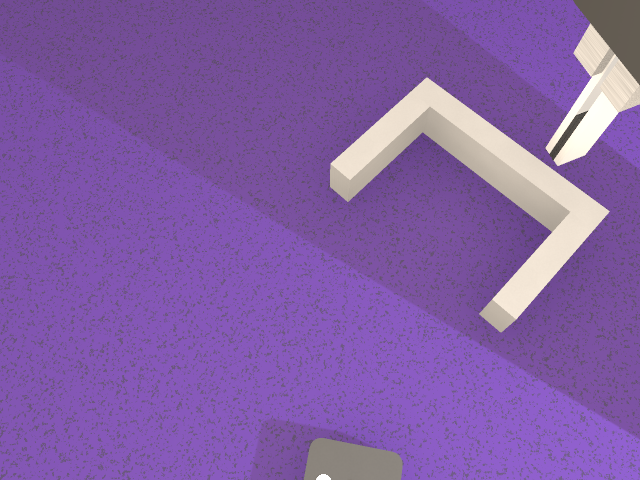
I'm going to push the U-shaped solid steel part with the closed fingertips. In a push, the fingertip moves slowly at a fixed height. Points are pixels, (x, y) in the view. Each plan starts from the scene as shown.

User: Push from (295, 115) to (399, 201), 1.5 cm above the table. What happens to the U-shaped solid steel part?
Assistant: It slides, and turns counterclockwise by about 15° (seen from above).

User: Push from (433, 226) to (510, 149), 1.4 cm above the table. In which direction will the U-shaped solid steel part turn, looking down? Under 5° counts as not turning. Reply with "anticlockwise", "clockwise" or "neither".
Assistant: neither

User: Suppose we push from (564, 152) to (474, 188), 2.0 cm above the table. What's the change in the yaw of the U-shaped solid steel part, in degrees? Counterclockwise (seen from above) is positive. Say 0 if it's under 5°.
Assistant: -17

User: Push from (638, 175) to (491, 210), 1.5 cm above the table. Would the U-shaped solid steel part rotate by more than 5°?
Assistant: Yes

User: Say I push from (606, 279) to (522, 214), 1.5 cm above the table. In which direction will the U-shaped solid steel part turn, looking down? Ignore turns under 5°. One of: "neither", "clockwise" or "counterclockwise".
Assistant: neither

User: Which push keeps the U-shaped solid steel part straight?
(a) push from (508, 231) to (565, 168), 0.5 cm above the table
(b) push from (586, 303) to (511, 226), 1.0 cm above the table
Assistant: (b)
